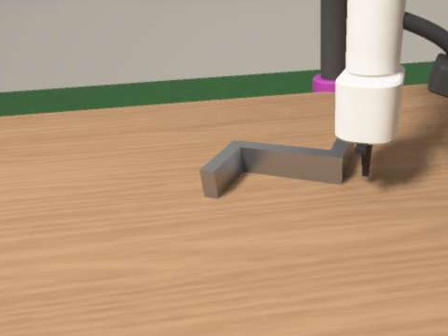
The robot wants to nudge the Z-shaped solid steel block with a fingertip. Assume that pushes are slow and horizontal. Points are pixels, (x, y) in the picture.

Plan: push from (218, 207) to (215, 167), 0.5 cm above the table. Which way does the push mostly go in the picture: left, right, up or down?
up

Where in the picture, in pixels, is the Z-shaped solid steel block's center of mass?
(285, 161)

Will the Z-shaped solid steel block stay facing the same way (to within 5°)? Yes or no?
No
